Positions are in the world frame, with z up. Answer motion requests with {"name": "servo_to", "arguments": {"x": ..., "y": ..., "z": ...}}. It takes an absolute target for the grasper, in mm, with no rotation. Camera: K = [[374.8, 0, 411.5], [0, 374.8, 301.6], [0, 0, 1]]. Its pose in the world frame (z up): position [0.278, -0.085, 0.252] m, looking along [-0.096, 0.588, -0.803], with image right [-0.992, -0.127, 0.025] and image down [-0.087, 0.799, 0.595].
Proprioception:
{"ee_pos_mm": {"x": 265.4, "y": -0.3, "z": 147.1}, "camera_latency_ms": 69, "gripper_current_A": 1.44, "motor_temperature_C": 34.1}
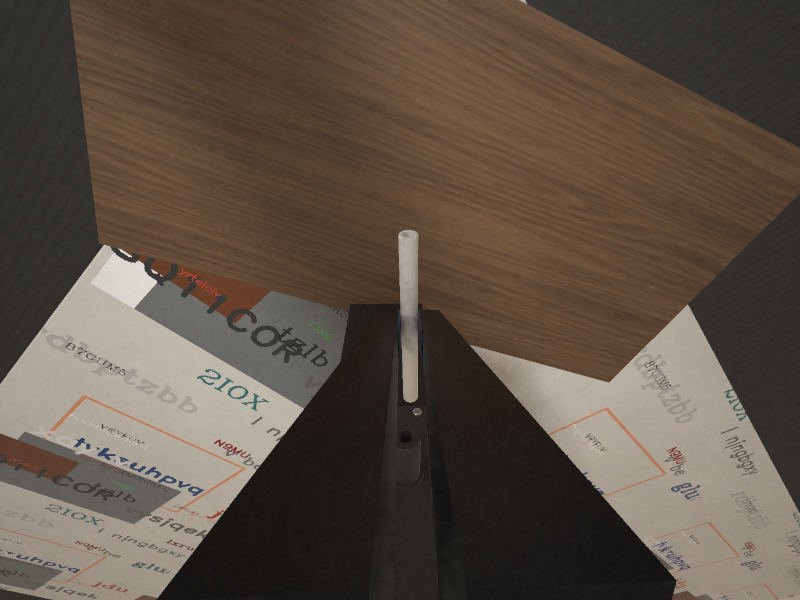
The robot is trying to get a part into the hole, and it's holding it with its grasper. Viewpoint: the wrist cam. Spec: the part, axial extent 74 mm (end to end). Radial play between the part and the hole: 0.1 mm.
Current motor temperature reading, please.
34.1 C
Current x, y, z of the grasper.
{"x": 265.4, "y": -0.3, "z": 147.1}
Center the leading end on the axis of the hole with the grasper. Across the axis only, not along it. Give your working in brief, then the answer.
Now at {"x": 265.4, "y": -0.3, "z": 147.1}
Move by {"x": 2.2, "y": 0.3, "z": 1.2}
x: 265.4 + 2.2 = 267.6
y: -0.3 + 0.3 = 0.0
z: 147.1 + 1.2 = 148.3
Answer: {"name": "servo_to", "arguments": {"x": 267.6, "y": 0.0, "z": 148.3}}
